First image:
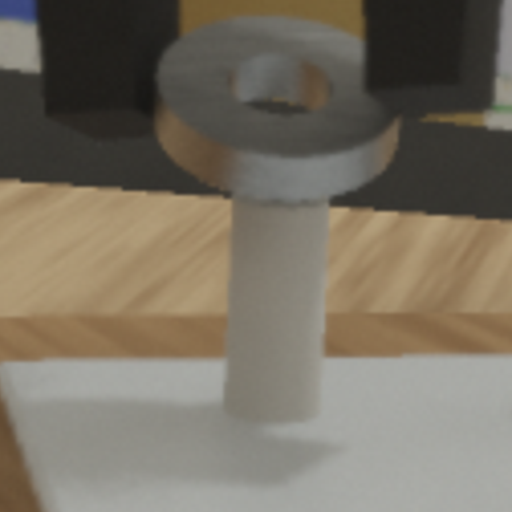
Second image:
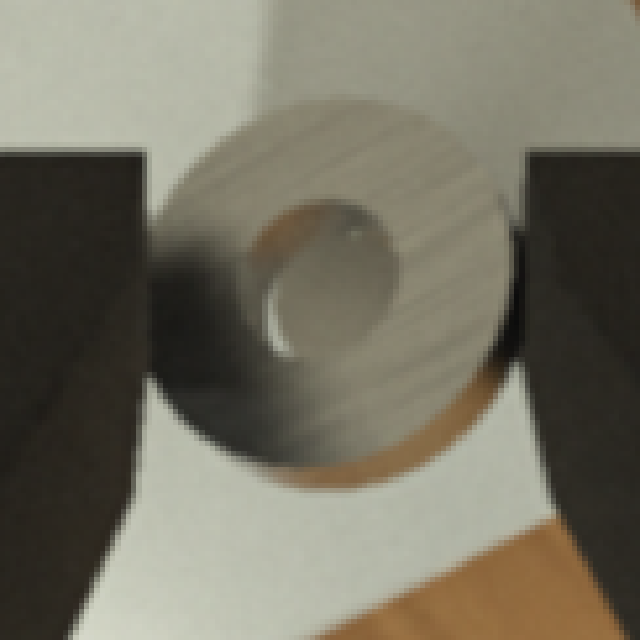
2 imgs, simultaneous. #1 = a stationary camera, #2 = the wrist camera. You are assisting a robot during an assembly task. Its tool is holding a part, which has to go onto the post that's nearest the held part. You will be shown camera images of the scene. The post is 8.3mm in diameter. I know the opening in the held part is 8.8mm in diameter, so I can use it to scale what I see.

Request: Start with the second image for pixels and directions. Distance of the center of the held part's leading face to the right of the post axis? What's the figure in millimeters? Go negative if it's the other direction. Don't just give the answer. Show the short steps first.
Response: Leading end at (344, 307), post at (346, 305)
Gap along the axis ≈ 6.0 mm
Pushed straight on, it lands at (358, 300)
Its miss has a component of 12.0 px to the right
Scale that way ≈ 17.72 px/mm
Offset = 12.0 / 17.72 = 0.7 mm
=> 0.7

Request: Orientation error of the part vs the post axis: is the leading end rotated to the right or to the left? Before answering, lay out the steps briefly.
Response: Leading end at (344, 307)
10 mm back along its center line: (285, 240)
If it were straight, that would be at (318, 321)
The difference has a component of 36.2 px to the left
At about 19.81 px/mm, that's 36.2 / 19.81 = 1.8 mm
Its rear end leans asin(1.8 / 10) = 10° that way, so its leading end points to the right
=> Right

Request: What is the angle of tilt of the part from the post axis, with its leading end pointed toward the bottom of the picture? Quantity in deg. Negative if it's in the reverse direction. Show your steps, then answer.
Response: Leading end at (344, 307)
10 mm back along its center line: (285, 240)
If it were straight, that would be at (318, 321)
The difference has a component of 79.4 px toward the top of the picture
At about 20.0 px/mm, that's 79.4 / 20.0 = 4.0 mm
Its rear end leans asin(4.0 / 10) = 24° that way, so its leading end points toward the bottom of the picture
=> 24

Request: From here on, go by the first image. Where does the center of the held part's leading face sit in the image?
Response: (275, 128)

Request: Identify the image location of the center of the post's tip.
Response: (281, 198)

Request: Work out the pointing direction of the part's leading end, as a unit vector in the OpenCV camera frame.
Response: [-0.10, 0.84, 0.54]

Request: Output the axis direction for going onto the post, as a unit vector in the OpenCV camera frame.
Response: [-0.04, 0.99, 0.12]

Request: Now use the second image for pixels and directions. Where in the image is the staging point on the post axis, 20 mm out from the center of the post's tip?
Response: (292, 332)

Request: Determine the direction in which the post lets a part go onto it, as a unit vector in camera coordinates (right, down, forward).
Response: [0.16, -0.07, 0.99]

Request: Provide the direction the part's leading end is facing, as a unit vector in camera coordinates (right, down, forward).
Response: [0.32, 0.34, 0.88]

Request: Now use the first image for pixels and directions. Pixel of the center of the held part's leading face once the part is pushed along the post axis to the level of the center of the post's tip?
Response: (272, 198)

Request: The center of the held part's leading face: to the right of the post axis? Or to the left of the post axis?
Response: Left

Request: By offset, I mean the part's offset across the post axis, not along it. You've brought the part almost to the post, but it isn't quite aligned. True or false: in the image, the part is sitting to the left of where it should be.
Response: True
